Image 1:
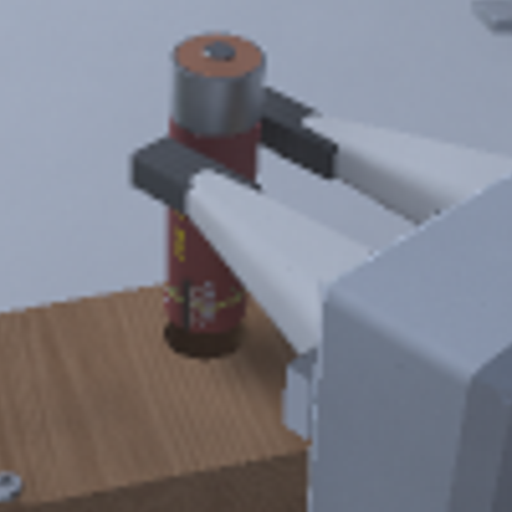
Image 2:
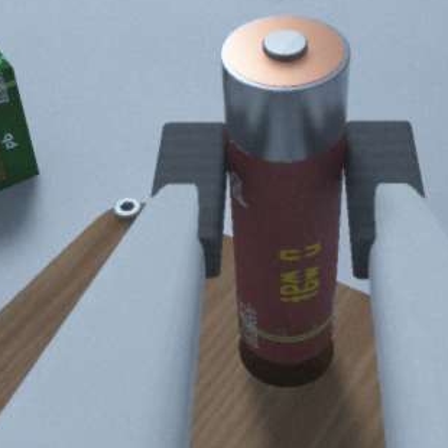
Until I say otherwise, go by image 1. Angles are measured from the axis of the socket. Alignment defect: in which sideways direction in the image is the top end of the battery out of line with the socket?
Right
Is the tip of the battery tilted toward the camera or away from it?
away
